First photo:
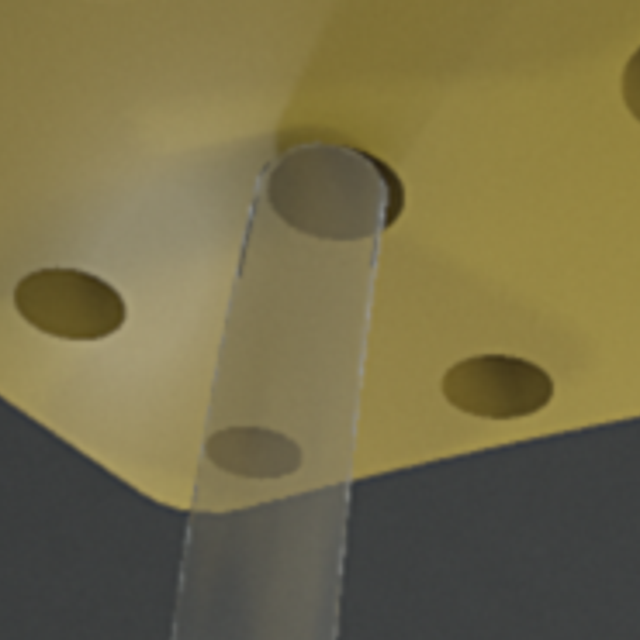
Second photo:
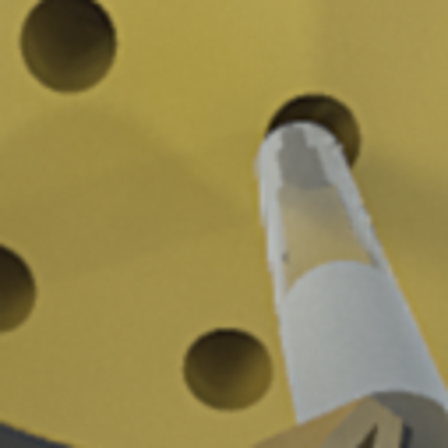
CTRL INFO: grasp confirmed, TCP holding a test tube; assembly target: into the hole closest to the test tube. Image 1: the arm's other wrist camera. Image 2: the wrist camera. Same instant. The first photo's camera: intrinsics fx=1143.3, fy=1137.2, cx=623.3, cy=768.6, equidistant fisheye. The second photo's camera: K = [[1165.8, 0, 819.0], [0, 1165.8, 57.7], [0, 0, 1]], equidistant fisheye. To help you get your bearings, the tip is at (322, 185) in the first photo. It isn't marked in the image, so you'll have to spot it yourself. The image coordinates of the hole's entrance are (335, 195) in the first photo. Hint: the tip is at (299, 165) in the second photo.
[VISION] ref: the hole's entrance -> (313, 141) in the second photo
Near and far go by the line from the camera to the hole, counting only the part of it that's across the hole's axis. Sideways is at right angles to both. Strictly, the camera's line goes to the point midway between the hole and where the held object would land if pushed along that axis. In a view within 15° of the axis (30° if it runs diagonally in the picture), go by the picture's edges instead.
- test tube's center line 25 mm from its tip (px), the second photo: (318, 235)
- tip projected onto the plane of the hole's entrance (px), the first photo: (325, 170)
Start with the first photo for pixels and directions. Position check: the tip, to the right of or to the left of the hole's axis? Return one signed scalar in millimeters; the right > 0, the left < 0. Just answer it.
-1.3
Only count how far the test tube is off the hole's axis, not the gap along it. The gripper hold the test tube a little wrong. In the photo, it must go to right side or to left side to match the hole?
Right side
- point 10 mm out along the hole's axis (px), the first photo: (318, 279)
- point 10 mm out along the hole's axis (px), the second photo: (321, 165)
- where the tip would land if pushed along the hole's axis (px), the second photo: (298, 161)
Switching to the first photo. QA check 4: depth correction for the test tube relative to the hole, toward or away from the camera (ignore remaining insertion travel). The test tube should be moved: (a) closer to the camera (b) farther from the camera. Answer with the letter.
b
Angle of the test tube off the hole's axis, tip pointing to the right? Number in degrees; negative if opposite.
-1
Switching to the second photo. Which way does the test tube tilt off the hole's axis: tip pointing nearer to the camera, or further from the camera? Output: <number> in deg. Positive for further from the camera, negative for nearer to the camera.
1
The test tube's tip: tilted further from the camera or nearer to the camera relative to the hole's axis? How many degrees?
1° further
